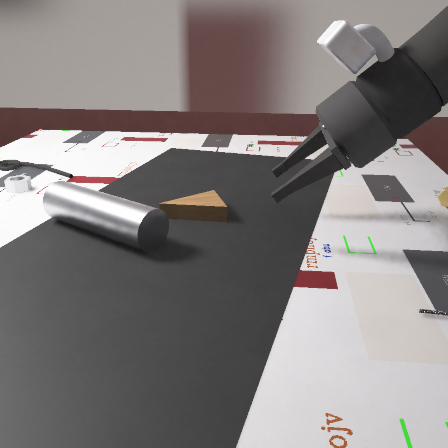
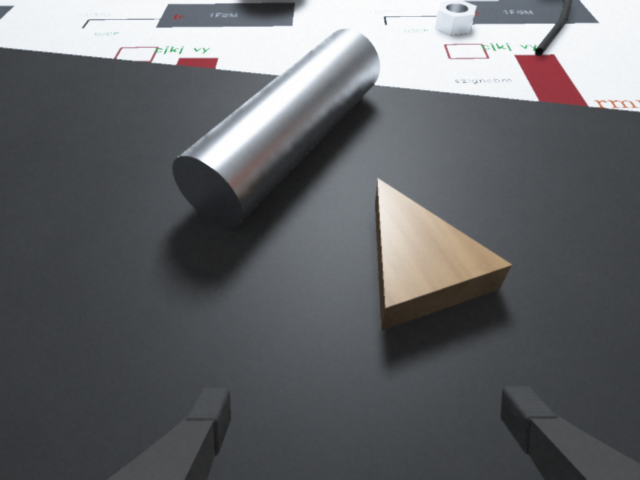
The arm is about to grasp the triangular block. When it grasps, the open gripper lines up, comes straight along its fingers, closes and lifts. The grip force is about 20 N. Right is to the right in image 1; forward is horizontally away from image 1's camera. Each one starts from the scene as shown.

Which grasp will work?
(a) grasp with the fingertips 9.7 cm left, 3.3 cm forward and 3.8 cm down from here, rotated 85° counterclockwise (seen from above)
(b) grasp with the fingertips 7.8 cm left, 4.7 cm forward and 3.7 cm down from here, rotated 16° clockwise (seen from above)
(b)

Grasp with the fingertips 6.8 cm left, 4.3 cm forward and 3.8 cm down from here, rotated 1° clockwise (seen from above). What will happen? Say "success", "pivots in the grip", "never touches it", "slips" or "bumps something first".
success

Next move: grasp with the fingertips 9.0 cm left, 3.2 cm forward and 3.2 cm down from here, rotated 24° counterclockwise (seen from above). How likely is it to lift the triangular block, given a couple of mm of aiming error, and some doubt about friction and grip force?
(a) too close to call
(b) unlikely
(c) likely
a

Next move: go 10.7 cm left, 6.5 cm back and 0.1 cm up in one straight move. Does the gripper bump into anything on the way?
No

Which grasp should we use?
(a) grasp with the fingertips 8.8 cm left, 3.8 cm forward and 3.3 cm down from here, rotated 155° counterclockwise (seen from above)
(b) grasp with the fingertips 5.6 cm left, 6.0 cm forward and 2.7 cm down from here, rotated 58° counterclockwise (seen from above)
(a)

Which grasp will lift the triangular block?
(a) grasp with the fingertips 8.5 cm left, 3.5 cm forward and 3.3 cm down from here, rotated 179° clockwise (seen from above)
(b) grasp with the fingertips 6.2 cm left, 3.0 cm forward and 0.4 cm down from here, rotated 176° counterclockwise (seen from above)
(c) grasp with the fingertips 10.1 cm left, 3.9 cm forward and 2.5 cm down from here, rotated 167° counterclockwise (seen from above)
(a)
